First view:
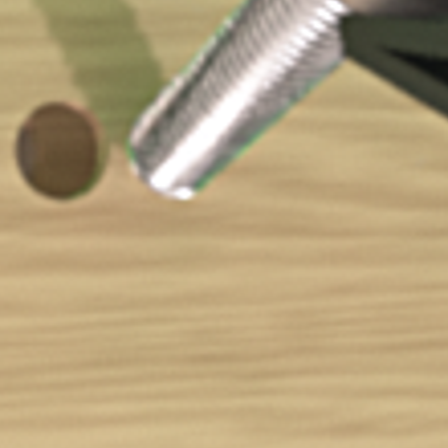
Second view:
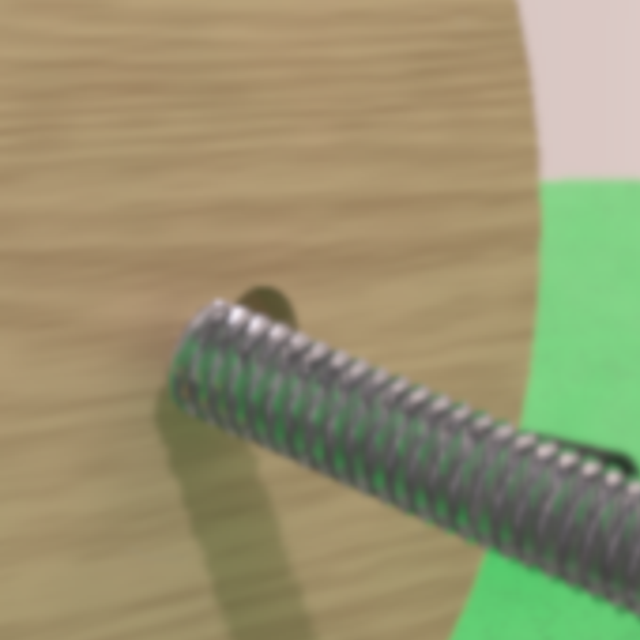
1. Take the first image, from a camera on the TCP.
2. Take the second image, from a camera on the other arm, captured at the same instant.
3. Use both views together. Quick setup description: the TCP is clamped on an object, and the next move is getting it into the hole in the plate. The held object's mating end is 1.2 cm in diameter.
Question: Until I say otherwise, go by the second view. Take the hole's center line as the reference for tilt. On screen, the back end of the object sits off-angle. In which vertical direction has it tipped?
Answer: Down

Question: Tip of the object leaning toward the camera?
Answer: Yes

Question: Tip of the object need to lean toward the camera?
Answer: No

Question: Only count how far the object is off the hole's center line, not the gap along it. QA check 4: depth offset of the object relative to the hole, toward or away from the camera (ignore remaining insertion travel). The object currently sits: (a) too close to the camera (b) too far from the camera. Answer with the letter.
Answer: a

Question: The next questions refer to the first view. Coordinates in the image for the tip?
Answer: [170, 154]

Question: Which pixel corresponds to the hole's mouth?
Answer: [62, 150]

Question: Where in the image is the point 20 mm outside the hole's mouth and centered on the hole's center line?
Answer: [119, 148]

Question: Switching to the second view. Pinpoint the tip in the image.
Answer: [200, 354]

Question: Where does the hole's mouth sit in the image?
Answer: [261, 347]

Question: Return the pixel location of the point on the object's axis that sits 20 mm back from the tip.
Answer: [366, 428]

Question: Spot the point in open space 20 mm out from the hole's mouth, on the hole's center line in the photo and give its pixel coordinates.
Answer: [419, 364]

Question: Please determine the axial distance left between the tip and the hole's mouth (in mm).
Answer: 3.4

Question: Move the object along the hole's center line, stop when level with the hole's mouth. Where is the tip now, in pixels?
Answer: [174, 351]

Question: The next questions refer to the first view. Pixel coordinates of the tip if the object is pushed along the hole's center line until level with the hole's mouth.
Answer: [160, 154]
